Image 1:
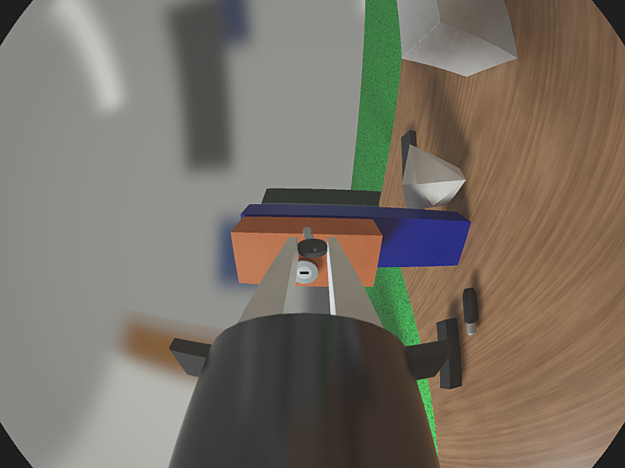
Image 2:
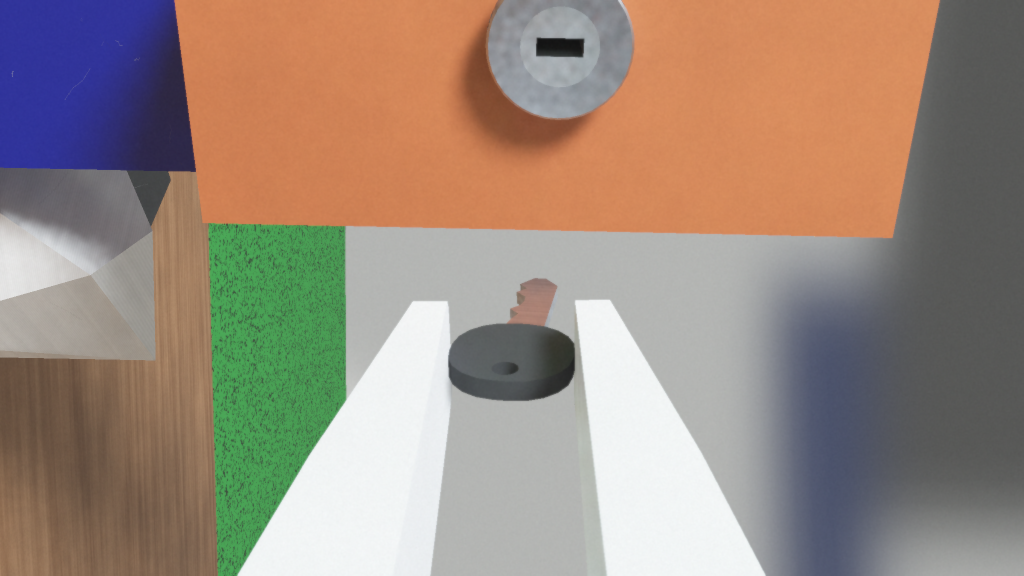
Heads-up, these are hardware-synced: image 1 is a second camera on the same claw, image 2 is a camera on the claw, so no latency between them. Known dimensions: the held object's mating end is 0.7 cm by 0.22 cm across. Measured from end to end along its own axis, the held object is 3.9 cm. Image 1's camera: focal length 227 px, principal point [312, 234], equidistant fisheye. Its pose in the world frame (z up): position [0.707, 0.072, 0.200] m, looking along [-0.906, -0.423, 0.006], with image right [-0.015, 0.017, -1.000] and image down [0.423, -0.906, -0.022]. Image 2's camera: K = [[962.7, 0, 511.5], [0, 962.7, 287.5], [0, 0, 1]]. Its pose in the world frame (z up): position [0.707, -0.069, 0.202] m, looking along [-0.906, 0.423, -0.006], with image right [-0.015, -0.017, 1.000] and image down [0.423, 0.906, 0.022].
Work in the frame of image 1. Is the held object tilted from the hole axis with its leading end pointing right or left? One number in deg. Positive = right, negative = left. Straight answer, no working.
-9
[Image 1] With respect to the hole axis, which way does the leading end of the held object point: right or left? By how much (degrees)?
9° left
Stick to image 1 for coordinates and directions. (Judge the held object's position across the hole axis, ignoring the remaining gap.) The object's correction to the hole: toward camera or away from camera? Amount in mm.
Away from camera, 41.7 mm.
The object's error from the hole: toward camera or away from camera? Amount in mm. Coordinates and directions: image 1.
Toward camera, 41.7 mm.
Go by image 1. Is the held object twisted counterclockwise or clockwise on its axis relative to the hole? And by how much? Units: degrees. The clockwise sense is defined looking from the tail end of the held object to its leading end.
2° counterclockwise
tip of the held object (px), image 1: [306, 228]
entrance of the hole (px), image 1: [304, 272]
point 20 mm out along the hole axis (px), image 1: [303, 287]
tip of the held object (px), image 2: [540, 284]
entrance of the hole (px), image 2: [560, 47]
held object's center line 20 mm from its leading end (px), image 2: [522, 333]
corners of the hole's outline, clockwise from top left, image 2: [536, 37], [584, 38], [583, 57], [535, 56]
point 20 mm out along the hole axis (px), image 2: [564, 74]
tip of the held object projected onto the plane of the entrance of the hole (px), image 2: [540, 280]
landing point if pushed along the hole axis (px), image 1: [306, 227]
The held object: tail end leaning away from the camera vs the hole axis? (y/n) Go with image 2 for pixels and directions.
no
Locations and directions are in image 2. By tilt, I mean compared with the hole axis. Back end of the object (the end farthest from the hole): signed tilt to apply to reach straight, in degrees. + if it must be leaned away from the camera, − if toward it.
2°
